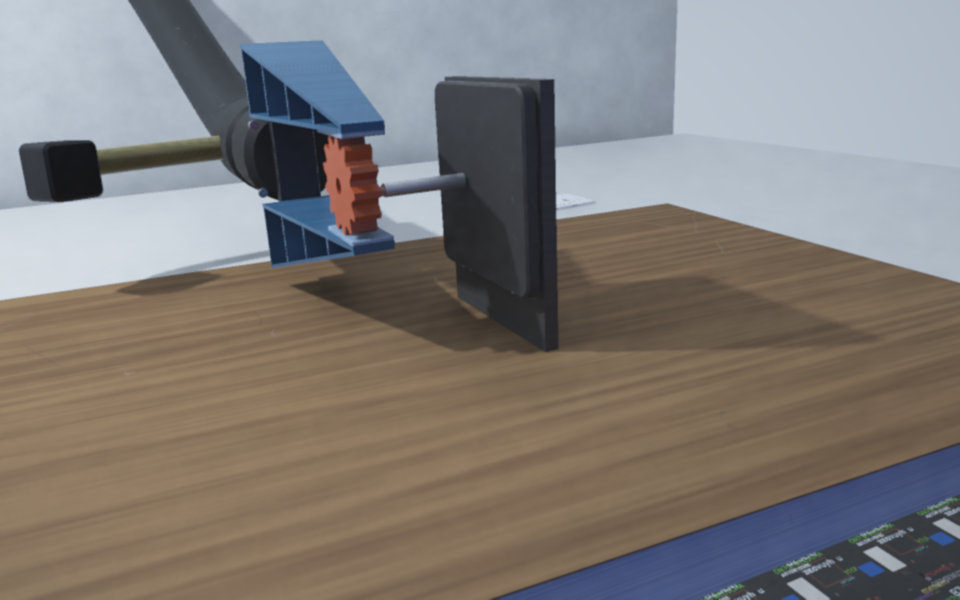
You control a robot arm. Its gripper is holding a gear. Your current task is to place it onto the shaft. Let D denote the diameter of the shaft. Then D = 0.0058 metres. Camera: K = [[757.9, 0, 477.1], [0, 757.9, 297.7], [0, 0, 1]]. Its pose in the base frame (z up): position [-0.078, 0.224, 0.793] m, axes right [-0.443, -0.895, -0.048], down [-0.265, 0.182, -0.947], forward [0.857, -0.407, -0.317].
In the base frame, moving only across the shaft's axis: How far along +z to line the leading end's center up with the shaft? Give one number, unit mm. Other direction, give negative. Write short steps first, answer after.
Move down in the image ≈ 3.9 mm, along [-0.18, 0.00, -0.98]
Move farther from the camera ≈ 0.1 mm, along [0.98, 0.00, -0.18]
z: 3.9 × -0.98 + 0.1 × -0.18 = -3.8 mm
Final answer: -3.8
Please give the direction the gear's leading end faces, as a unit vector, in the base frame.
[0.00, -1.00, 0.00]
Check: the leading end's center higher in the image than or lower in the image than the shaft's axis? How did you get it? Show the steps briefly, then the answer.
Leading end at [364, 182], shaft at [380, 190]
Gap along the axis ≈ 6.1 mm
Pushed straight on, it lands at [379, 181]
Its miss has a component of 9.8 px up in the image
Scale that way ≈ 2.53 px/mm
Offset = 9.8 / 2.53 = 3.9 mm
Final answer: higher
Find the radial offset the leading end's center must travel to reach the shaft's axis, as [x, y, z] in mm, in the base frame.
[-0.5, 0.0, -3.8]
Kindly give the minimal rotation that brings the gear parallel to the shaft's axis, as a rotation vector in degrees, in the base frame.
[0, 0, 0]
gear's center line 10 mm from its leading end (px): [340, 186]
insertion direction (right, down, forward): [0.90, -0.18, 0.41]
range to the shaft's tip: 30.9 cm
